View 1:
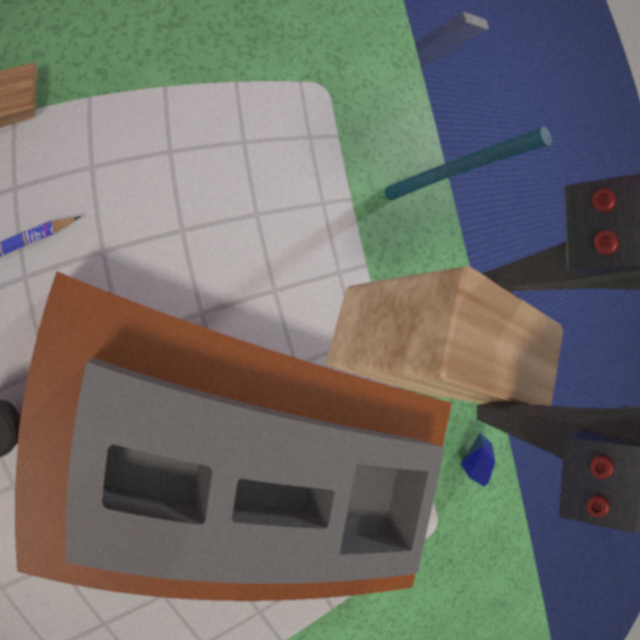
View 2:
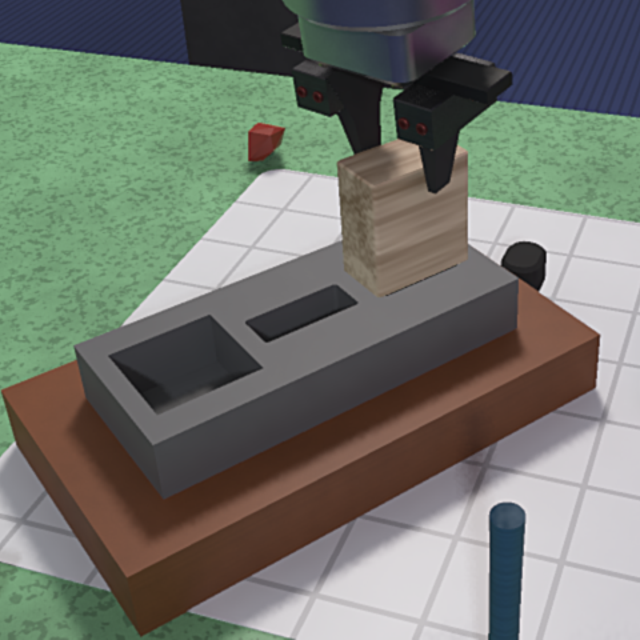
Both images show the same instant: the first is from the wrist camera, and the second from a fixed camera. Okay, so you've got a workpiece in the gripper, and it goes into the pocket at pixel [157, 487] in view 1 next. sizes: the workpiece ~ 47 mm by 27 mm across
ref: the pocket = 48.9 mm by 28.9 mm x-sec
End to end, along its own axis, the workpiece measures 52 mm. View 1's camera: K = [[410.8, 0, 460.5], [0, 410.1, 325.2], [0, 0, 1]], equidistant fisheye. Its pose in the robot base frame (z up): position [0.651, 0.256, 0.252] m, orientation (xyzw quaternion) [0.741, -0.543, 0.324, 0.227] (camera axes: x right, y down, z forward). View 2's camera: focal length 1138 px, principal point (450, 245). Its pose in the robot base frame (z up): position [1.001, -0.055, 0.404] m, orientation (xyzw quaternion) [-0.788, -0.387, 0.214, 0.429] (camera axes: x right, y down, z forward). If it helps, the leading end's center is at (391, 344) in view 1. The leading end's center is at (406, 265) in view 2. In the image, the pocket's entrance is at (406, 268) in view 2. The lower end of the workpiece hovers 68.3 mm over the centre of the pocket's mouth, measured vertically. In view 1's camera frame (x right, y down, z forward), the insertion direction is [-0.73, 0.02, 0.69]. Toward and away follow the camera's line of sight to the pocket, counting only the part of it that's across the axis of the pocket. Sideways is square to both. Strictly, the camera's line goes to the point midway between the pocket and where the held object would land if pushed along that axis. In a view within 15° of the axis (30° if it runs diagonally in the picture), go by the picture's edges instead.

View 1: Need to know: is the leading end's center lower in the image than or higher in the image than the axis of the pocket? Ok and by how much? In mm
95.9 mm higher
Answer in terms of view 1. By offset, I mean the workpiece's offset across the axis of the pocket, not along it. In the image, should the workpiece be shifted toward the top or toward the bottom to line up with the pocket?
Toward the bottom
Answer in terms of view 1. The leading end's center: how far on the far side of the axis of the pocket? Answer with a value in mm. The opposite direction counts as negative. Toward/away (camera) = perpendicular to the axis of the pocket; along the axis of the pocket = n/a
26.5
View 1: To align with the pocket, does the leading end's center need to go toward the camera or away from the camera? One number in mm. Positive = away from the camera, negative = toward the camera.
-26.5
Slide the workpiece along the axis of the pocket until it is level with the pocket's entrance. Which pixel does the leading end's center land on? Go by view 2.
(410, 390)
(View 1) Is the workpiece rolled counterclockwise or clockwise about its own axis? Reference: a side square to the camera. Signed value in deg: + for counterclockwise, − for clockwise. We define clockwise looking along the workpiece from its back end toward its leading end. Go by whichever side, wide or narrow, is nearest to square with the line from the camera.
-15
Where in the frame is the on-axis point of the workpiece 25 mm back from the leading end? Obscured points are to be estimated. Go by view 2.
(404, 214)
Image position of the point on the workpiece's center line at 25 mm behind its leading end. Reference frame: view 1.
(441, 346)
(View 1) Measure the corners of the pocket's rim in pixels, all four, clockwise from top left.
(108, 442), (213, 466), (205, 525), (101, 507)
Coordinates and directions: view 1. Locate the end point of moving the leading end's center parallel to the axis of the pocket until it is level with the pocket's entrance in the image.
(307, 341)
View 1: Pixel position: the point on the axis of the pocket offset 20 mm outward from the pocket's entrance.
(162, 504)
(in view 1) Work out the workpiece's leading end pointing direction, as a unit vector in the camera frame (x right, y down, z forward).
[-0.73, 0.02, 0.69]
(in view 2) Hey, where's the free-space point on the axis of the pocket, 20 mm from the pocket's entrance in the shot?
(405, 236)
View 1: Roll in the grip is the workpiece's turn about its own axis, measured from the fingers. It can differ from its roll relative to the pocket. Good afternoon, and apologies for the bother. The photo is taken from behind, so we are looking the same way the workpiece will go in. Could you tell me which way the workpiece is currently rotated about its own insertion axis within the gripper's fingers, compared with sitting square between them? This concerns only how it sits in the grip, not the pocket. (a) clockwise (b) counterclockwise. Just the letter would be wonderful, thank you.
a
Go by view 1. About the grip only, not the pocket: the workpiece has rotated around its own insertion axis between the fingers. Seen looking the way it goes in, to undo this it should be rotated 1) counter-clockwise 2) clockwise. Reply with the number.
1
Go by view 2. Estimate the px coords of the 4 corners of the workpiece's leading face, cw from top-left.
(344, 270), (431, 234), (467, 260), (379, 298)
